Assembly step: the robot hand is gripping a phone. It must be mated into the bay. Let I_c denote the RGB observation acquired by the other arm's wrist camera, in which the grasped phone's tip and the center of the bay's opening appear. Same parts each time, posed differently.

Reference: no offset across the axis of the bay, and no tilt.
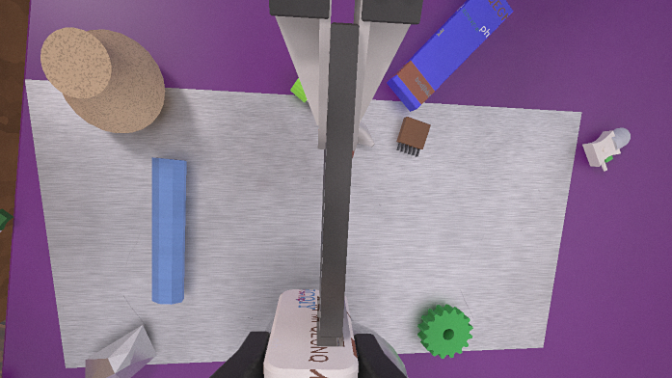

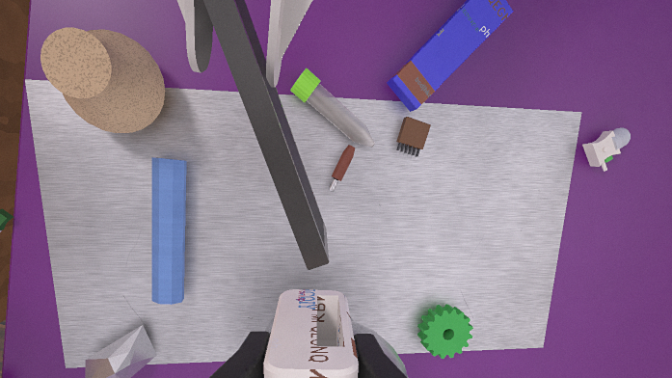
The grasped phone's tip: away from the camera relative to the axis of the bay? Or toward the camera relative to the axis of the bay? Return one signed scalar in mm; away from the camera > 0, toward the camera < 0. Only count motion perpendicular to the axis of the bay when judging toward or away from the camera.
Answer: +5.9
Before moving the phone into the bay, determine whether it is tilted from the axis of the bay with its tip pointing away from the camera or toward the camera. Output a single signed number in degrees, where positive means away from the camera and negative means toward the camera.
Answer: +2
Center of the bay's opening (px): (329, 317)

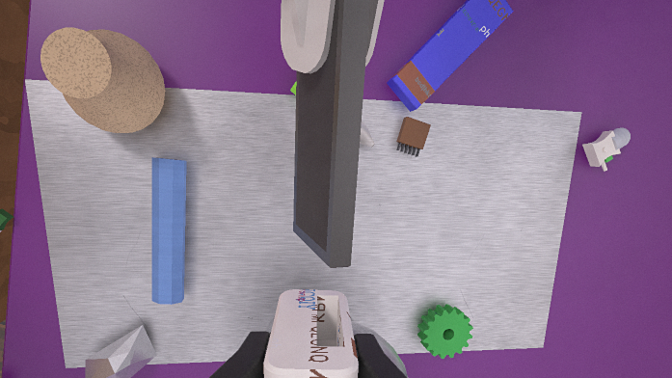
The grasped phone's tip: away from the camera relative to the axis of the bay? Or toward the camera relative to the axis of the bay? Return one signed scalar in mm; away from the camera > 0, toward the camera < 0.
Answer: +6.5
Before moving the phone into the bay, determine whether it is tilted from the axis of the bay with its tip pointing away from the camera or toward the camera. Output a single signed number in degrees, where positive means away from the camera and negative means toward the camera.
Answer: +2
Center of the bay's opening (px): (329, 317)

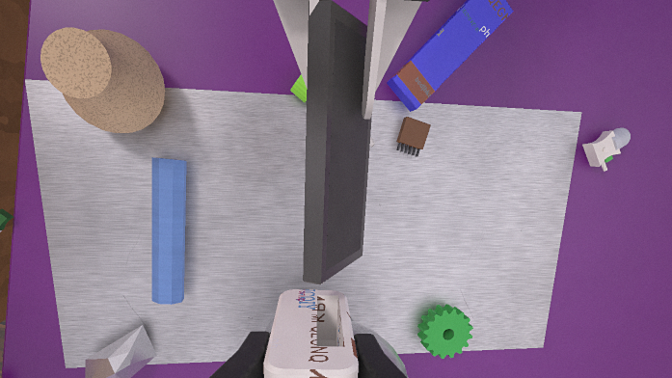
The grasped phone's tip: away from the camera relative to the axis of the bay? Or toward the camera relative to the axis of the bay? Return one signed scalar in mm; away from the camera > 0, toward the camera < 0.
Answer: +22.6
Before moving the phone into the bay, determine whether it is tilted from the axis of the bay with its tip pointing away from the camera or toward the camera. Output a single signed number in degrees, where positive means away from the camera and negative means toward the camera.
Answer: 0
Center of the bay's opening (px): (329, 317)

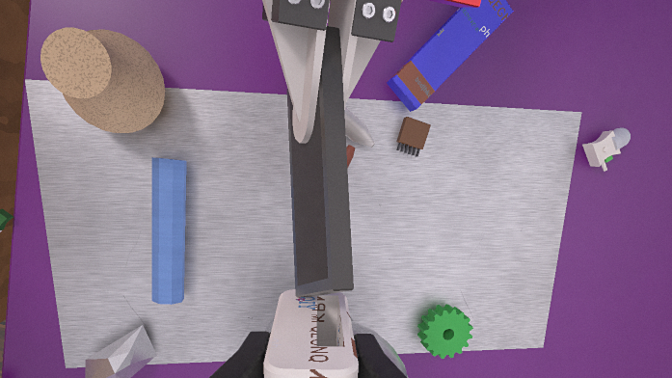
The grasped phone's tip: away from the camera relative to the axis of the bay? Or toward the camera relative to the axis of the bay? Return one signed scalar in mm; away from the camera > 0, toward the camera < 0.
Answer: +0.9
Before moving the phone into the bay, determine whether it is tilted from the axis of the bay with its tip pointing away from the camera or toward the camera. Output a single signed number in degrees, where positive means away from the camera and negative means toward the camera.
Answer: -23
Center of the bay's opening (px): (329, 317)

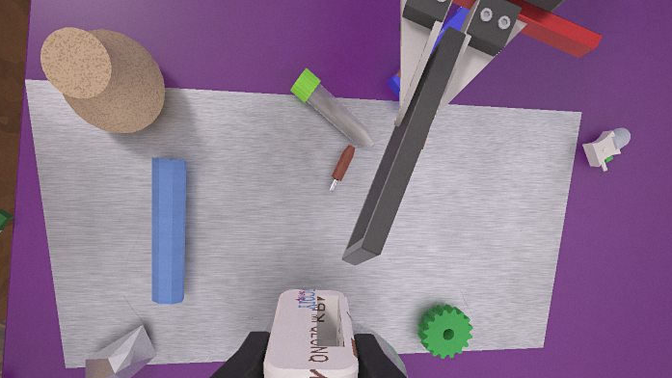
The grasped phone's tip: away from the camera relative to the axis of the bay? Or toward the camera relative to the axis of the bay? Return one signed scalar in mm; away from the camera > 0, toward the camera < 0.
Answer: +19.5
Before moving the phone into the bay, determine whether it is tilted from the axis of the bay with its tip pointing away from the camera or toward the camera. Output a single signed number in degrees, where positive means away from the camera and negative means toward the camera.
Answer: -25
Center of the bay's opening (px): (329, 317)

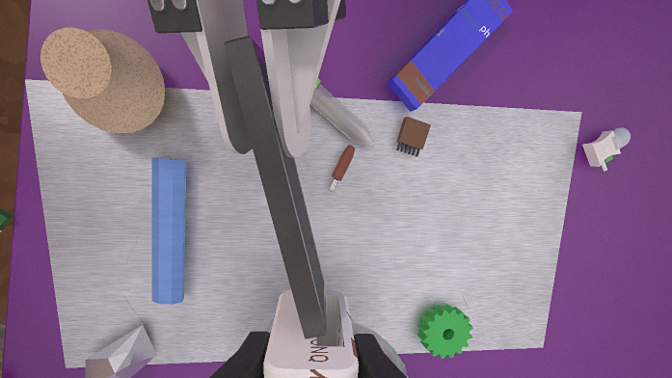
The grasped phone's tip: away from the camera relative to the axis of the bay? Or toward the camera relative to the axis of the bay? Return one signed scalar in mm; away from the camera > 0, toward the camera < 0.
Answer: +3.5
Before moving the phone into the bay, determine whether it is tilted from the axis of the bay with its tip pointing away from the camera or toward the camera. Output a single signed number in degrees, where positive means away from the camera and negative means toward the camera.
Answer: +1
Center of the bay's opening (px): (329, 317)

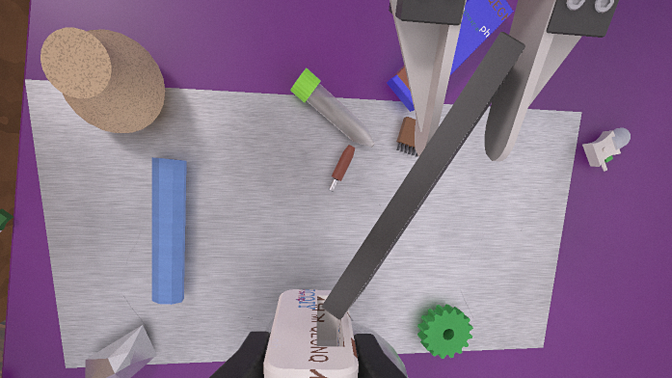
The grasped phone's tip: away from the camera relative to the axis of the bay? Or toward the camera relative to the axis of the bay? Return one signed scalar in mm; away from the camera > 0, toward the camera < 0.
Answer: -3.7
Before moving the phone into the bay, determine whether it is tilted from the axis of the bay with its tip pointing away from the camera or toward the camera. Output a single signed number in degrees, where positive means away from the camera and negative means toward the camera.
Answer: -1
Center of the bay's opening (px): (329, 317)
